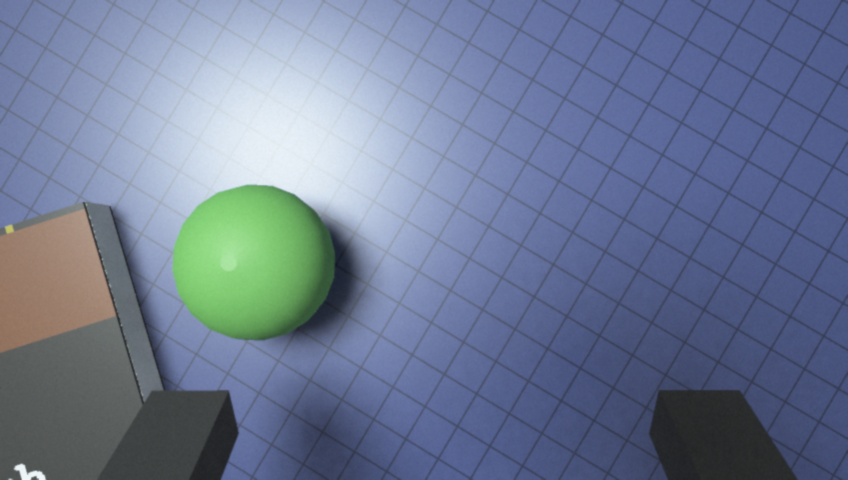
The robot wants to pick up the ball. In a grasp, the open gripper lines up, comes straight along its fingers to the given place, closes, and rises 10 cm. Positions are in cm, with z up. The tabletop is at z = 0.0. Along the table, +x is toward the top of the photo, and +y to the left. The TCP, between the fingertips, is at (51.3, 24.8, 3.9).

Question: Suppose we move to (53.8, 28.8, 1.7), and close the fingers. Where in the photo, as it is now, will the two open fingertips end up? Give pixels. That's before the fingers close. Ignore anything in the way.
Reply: (92, 263) and (425, 260)

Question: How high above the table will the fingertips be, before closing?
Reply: 1.7 cm

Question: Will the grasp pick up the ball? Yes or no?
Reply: Yes

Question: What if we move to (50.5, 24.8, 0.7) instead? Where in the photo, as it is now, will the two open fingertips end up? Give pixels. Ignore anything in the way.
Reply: (284, 406) and (601, 406)
